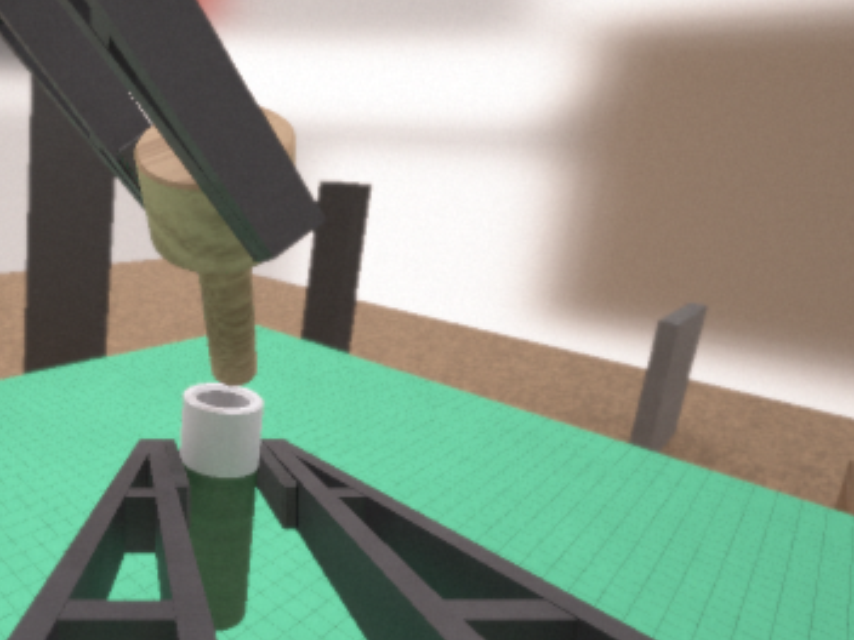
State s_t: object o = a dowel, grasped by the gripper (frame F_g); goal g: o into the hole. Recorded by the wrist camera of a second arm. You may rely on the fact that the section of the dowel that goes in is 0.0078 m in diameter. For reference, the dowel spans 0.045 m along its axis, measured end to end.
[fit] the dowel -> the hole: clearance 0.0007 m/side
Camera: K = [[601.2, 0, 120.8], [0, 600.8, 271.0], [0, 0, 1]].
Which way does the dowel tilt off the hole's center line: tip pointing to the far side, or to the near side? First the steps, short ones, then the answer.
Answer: If it were straight, the dowel would be seen about 72° from end-on
It's seen about 37° from end-on
Its rear end leans 72 - 37 = 35° to the near side, so its tip points to the far side
Final answer: far side

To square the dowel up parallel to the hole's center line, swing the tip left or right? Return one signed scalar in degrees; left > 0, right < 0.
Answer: 6

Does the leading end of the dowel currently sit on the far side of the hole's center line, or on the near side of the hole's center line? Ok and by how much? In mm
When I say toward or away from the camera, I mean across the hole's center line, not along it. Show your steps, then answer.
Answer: Tip at (234, 367), hole at (223, 396)
Gap along the axis ≈ 4.8 mm
Pushed straight in, it lands at (232, 394)
Its miss has a component of 2.8 px to the far side
Scale that way ≈ 2.03 px/mm
Offset = 2.8 / 2.03 = 1.4 mm
Final answer: 1.4 mm to the far side
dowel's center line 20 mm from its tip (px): (226, 285)
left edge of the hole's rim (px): (196, 393)
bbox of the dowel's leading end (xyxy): [211, 350, 257, 386]
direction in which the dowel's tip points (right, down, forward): [0.18, 0.72, 0.67]
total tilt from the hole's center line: 36°
